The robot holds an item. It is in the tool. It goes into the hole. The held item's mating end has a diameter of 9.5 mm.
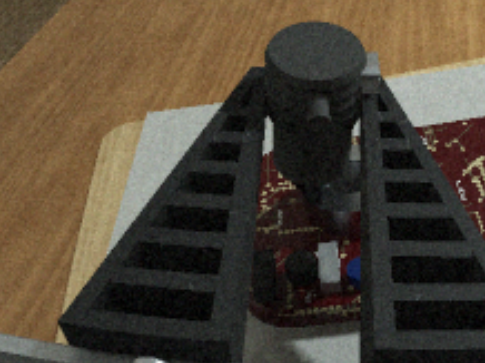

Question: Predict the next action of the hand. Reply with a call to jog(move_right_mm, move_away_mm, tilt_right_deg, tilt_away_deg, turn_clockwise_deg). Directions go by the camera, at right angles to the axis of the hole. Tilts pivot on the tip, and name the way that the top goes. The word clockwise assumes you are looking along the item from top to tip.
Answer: jog(8.2, -1.1, -9, 10, 0)

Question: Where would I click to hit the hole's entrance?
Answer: (351, 176)

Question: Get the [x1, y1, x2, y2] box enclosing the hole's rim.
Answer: [326, 160, 376, 192]

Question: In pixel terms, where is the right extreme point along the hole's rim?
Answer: (376, 172)

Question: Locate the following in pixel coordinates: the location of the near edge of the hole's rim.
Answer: (354, 192)

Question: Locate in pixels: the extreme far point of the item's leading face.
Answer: (308, 159)

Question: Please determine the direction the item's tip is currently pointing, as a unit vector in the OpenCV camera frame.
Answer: [-0.01, 0.80, 0.60]

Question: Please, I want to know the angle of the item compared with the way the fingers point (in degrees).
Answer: 90.0

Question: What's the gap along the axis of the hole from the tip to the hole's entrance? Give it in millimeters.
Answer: 1.2 mm

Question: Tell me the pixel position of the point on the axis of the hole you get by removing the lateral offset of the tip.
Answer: (350, 171)

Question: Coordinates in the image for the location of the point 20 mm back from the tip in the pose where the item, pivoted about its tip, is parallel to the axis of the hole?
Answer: (295, 93)

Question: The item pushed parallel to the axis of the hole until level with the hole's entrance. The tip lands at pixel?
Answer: (311, 179)
